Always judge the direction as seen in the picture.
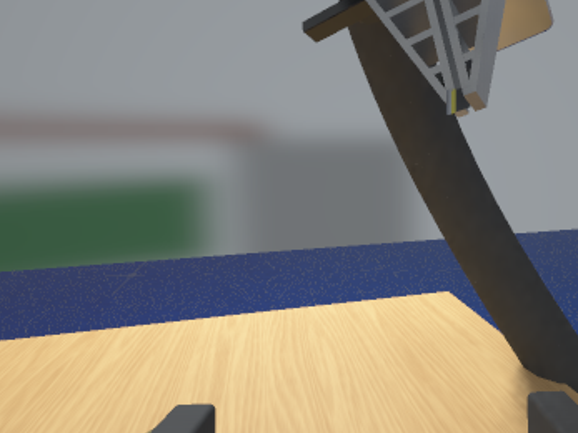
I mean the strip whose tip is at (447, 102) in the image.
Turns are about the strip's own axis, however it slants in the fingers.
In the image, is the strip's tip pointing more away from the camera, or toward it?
toward

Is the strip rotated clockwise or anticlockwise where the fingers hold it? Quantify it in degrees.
clockwise, 20°
